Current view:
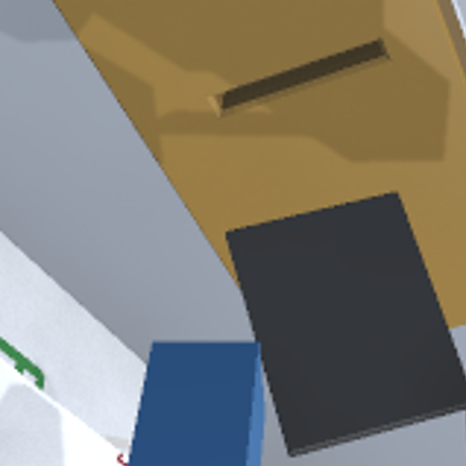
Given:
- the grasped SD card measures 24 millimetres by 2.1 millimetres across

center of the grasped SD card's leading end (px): [312, 214]
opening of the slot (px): [297, 78]
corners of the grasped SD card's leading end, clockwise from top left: [225, 230], [397, 190], [396, 198], [225, 238]
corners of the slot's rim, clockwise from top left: [212, 98], [378, 42], [384, 58], [221, 113]
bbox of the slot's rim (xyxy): [212, 42, 384, 113]
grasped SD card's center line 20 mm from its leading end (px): [355, 344]
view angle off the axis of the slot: 34°
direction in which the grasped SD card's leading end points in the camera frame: [-0.29, -0.87, 0.40]
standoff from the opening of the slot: 16 mm
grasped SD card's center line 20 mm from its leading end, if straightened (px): [309, 320]
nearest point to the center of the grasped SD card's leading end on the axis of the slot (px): [294, 147]
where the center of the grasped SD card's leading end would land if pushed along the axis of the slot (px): [314, 144]
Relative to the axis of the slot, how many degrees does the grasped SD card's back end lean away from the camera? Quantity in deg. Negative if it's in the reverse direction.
18
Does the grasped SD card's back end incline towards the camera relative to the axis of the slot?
no
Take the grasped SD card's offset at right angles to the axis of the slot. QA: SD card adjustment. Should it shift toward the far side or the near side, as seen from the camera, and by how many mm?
Near side, 11 mm
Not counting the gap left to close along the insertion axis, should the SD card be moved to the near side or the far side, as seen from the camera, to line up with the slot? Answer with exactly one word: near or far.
near
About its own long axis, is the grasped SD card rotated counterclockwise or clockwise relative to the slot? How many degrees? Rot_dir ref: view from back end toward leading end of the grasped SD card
21° clockwise
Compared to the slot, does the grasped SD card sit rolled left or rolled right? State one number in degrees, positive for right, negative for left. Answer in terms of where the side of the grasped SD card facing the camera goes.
21
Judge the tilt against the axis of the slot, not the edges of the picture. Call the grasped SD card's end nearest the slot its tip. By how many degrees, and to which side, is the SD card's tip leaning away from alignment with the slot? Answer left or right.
17 degrees, left
